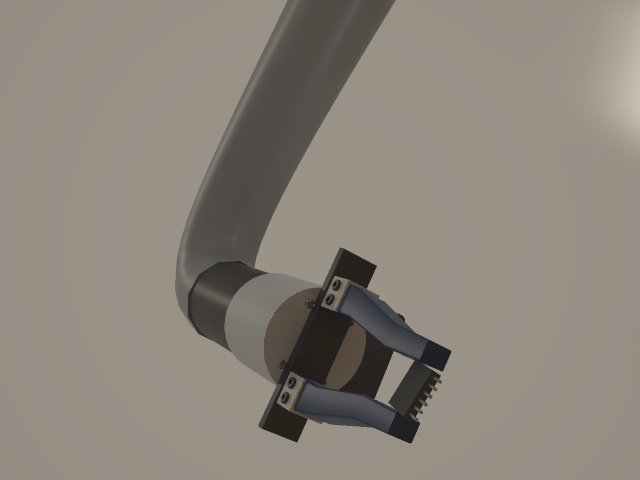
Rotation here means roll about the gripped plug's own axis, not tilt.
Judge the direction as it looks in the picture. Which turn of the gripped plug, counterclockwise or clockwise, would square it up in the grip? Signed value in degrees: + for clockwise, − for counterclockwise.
-7
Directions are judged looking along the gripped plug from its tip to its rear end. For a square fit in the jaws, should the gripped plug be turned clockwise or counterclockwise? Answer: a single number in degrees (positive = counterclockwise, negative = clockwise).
+7
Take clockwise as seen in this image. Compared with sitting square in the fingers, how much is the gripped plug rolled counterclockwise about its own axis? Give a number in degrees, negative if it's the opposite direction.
-7
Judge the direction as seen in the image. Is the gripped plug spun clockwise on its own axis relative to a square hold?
yes
